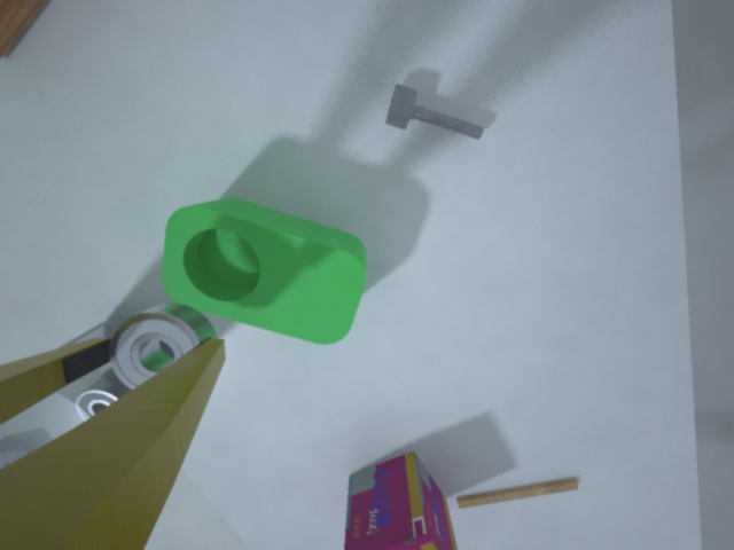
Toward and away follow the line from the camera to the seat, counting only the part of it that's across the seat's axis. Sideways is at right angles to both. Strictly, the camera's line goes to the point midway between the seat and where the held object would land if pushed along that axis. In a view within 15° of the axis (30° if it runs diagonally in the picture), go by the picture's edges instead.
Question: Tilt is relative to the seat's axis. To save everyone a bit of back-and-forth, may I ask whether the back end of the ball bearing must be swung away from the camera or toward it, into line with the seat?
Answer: Away

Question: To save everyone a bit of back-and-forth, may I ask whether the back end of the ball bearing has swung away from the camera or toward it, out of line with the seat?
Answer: Toward

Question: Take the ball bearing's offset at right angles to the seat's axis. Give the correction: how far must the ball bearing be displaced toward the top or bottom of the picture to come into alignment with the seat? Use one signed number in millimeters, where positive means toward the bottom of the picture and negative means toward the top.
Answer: -11.0 mm

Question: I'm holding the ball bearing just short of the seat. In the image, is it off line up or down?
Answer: down

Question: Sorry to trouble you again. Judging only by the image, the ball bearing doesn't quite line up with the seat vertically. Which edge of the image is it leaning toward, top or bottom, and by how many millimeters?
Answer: Bottom, 11.0 mm

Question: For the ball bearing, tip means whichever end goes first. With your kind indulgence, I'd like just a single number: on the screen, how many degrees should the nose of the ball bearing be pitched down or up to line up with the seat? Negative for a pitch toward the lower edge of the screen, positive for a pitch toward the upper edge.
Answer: +5.4°

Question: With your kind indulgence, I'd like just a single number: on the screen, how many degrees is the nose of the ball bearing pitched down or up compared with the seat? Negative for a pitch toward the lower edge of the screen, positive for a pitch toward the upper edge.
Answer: -5.4°

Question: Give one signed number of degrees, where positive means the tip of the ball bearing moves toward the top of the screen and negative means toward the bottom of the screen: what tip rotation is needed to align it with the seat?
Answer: 5.4

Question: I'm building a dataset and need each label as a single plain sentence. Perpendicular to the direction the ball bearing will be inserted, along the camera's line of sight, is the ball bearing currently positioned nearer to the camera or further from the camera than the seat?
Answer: It is positioned further from the camera.

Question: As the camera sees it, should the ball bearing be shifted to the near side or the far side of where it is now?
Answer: the near side

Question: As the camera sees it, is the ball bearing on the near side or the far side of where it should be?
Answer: the far side
